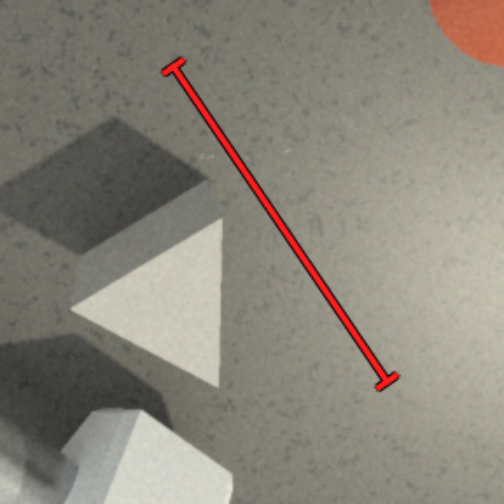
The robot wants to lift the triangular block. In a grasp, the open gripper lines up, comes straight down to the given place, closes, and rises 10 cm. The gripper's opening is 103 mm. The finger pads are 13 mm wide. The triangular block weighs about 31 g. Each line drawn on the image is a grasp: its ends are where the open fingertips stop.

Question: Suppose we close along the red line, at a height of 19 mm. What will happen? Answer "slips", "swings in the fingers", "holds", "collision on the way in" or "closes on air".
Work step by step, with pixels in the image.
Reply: Open fingertips: (173, 66) and (387, 381)
Way in: clear.
Between the pads: nothing. They close 3 mm to the side of it.
Answer: closes on air
